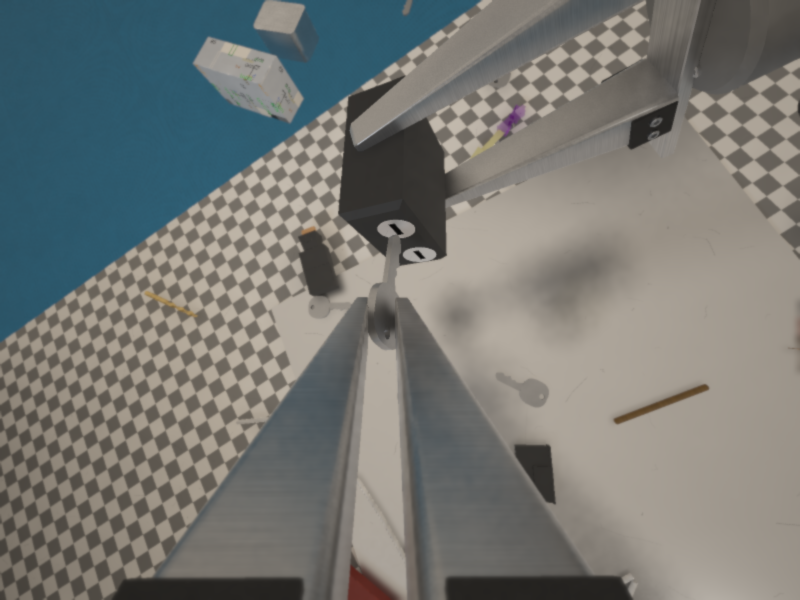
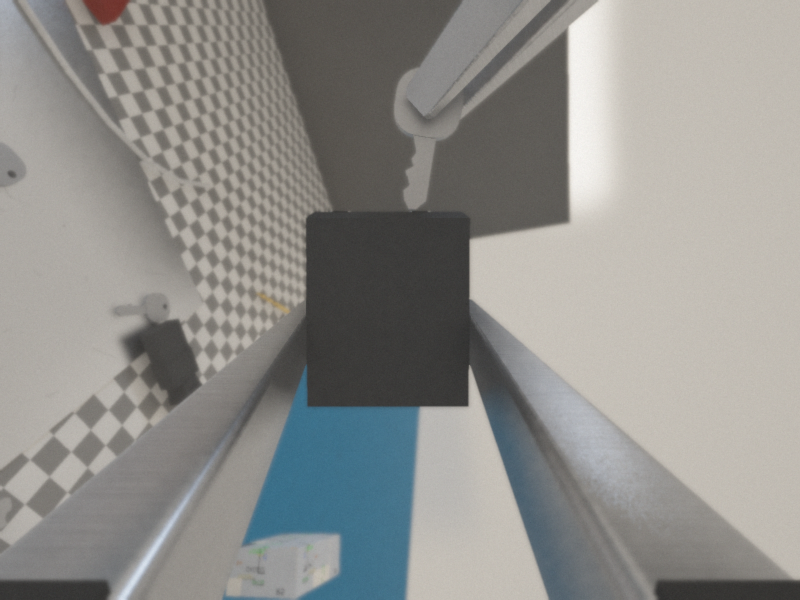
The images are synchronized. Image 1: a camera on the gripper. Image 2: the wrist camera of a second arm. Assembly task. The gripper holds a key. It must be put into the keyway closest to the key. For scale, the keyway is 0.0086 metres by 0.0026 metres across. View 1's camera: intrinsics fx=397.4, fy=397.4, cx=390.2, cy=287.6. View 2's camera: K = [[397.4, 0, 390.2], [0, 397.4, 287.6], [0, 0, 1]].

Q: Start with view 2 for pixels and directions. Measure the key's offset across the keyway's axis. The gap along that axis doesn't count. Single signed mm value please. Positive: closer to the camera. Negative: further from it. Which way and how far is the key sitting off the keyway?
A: -1
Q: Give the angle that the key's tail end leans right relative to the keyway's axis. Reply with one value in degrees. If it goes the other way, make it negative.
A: 9
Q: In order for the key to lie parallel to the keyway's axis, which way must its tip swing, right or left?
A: Right
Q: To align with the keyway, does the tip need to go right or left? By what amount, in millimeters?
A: 2 mm right
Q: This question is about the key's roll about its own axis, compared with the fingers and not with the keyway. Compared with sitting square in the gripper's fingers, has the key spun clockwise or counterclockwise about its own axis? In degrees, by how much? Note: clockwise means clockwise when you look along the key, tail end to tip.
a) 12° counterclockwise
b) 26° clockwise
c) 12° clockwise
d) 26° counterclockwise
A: d
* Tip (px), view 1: x=396, y=236
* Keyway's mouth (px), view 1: x=396, y=229
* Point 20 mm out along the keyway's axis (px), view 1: x=394, y=279
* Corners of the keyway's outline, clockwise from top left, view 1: x=388, y=224, x=394, y=223, x=404, y=233, x=397, y=235
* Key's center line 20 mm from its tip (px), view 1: x=390, y=283
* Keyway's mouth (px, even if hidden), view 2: x=418, y=214
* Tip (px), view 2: x=411, y=209
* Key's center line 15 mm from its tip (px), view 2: x=419, y=161
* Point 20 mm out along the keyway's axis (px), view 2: x=418, y=149
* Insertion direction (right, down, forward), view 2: [0.00, 1.00, 0.03]
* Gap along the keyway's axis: 2 mm
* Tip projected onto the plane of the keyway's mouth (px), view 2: x=411, y=215
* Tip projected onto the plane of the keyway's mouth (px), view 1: x=396, y=232
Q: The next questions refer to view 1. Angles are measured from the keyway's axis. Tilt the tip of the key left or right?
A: Left
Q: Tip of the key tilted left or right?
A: Right
